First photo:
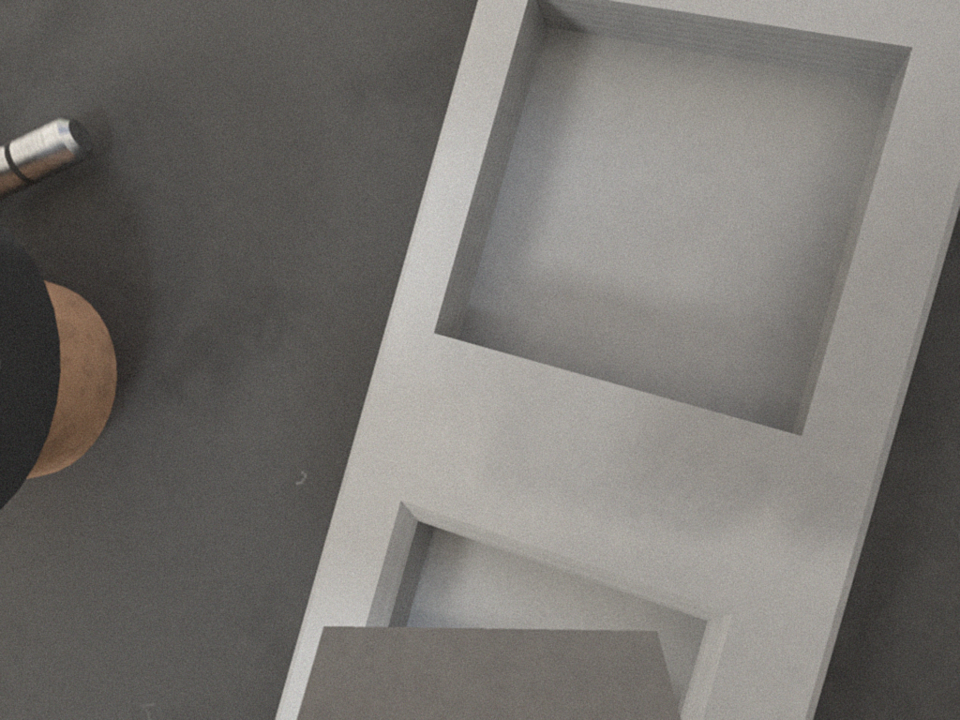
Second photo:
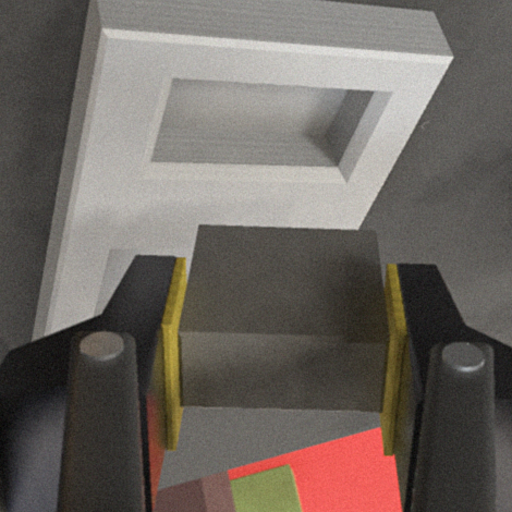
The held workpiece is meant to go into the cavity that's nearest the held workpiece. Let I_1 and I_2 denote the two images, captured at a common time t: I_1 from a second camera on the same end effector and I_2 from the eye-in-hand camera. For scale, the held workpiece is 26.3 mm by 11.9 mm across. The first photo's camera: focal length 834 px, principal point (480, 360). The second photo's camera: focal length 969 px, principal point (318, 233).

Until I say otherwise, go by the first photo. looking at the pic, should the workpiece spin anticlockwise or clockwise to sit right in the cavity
clockwise
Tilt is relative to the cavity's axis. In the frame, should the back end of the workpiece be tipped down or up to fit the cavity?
up
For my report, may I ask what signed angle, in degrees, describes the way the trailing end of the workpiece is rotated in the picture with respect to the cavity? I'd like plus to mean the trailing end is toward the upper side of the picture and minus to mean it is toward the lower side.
-25.3°
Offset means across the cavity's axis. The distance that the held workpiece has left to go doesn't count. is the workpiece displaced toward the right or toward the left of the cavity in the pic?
toward the right
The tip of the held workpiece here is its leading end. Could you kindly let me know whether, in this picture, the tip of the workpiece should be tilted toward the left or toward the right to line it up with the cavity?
The tip should be tilted toward the right.
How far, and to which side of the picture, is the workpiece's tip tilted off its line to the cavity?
12.3° to the left
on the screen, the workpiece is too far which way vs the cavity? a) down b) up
b
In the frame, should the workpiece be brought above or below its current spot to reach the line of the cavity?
Below
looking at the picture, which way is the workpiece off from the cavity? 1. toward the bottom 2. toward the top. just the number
2
